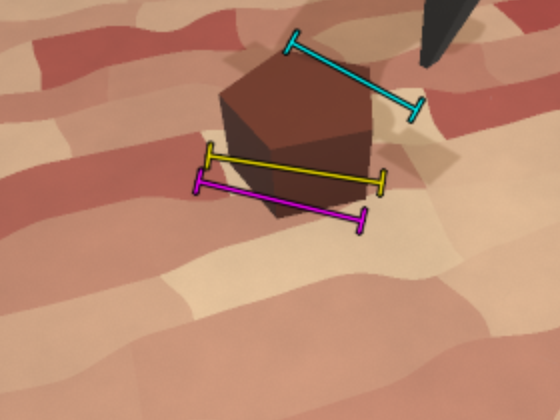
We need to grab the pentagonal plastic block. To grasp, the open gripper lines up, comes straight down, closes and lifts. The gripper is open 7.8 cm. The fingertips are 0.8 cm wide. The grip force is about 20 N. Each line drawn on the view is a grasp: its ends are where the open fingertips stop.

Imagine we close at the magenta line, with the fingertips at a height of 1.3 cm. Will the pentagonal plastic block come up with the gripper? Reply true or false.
false
